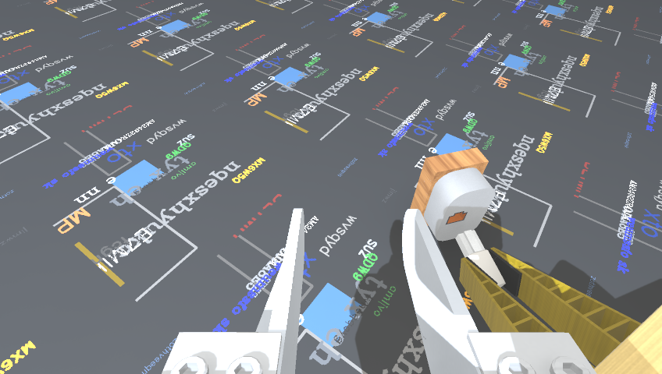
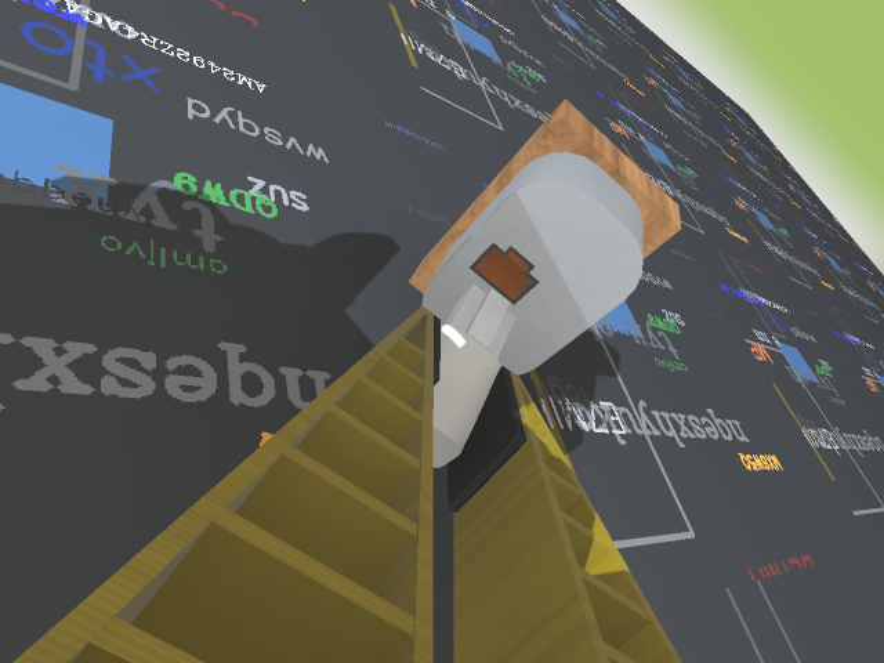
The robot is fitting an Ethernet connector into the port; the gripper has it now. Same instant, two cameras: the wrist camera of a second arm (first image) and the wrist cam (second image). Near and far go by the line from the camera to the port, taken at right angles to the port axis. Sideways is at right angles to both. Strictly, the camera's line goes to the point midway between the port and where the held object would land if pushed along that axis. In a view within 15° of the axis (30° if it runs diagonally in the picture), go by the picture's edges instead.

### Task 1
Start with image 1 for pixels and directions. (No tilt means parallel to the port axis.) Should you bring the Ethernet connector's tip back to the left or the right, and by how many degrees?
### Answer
The left, 5°
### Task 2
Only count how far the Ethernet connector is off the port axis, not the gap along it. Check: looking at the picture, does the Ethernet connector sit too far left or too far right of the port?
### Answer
Too far left
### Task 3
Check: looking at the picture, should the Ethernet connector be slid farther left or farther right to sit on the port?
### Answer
Farther right
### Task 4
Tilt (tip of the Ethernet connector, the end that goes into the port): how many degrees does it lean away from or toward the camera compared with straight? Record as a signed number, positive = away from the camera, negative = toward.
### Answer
-7°
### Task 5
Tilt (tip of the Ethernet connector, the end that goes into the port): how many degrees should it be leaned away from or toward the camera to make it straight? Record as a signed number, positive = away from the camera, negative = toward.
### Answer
7°
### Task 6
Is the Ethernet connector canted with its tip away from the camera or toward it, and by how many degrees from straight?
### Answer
Tip toward the camera, 7°
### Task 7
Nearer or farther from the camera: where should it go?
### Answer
nearer
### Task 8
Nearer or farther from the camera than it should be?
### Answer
farther
